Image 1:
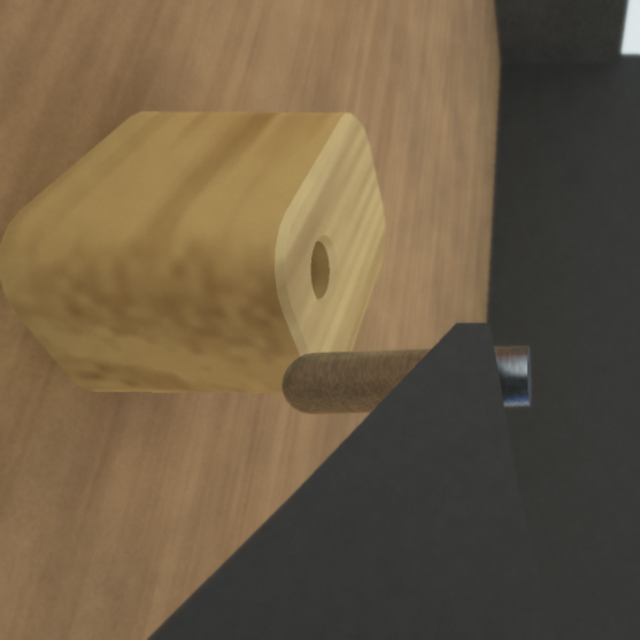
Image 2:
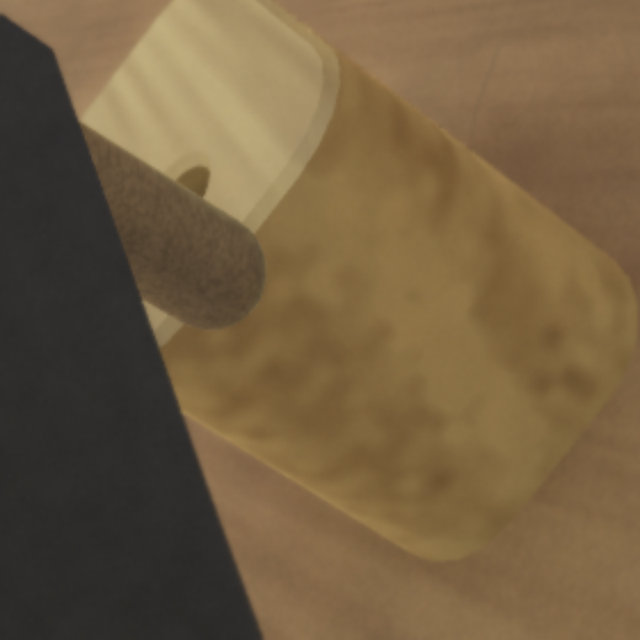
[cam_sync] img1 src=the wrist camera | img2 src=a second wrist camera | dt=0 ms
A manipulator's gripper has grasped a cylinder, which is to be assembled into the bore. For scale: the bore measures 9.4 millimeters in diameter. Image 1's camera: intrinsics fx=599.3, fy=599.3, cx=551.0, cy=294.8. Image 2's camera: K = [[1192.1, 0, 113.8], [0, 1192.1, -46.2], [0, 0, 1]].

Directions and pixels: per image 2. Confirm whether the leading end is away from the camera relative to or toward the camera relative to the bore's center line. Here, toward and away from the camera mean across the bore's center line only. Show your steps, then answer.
Image 2: leading end at (252, 296), bore at (169, 204)
Image 1: leading end at (285, 384), bore at (324, 270)
Let g be the gap along the axis, d the offset away from image 2's camera, and s the offset downward in image 2
s ≈ 2.5 mm
In image 2 it looks -8.8 mm out along the axis: 0.91 g + 0.41 d - 0.01 s = -8.8
In image 1 it looks 15.7 mm across the axis (down is positive): -0.79 d - 0.61 s = 15.7
Solving: g = 0.2 mm, d = -21.8 mm
Final answer: Toward

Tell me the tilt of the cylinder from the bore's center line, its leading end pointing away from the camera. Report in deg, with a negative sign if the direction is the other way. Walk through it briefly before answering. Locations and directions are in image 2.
Leading end at (252, 296)
10 mm back along its center line: (145, 231)
If it were straight, that would be at (149, 228)
The difference has a component of 1.3 px away from the camera
At about 5.72 px/mm, that's 1.3 / 5.72 = 0.2 mm
Its back end leans asin(0.2 / 10) = 1° that way, so its leading end points toward the camera
Final answer: -1
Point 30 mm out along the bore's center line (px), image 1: (510, 271)
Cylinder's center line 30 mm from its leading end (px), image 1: (502, 377)
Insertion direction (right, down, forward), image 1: [-1.00, -0.01, 0.00]
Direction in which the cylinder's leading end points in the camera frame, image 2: [0.80, 0.54, 0.25]
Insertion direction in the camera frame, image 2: [0.78, 0.57, 0.27]
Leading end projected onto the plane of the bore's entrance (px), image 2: (254, 297)
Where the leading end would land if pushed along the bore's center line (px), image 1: (284, 384)

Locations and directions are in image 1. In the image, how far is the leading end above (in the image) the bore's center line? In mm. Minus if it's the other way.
-16.9

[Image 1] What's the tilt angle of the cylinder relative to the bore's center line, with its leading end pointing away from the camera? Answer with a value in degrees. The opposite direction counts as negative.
+1
